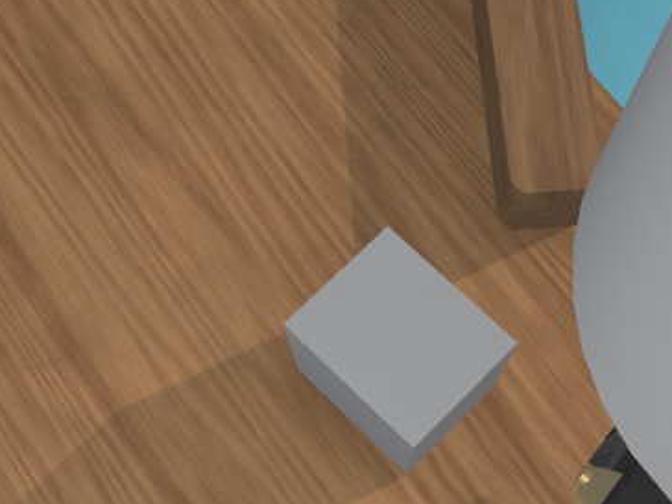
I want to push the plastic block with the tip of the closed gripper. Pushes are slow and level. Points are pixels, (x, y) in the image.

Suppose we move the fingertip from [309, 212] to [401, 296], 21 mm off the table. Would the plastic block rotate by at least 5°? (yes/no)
yes
